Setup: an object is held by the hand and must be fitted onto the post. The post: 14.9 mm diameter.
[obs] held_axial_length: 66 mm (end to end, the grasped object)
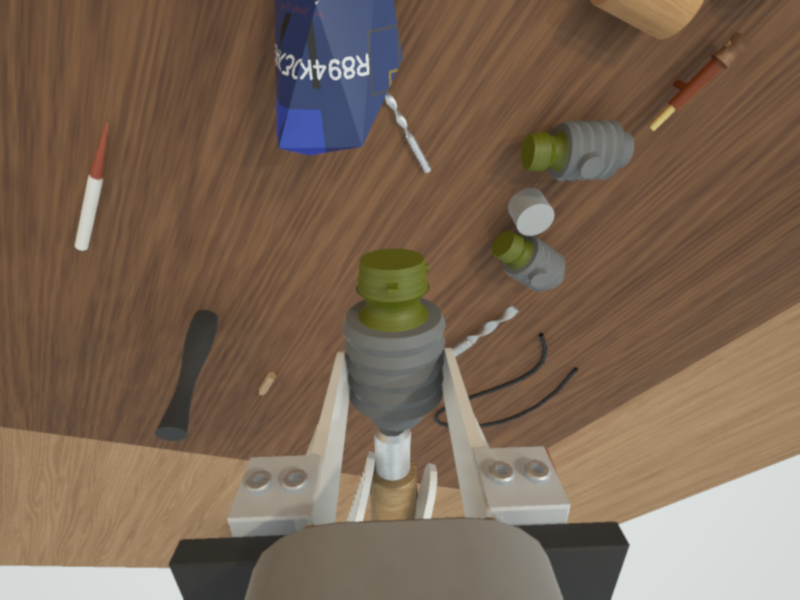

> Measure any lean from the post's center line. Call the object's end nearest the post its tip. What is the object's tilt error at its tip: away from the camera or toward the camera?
The tip is off by 2.0° away from the camera.
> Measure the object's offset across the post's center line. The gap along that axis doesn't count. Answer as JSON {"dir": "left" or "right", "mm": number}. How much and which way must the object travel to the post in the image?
{"dir": "left", "mm": 2.0}
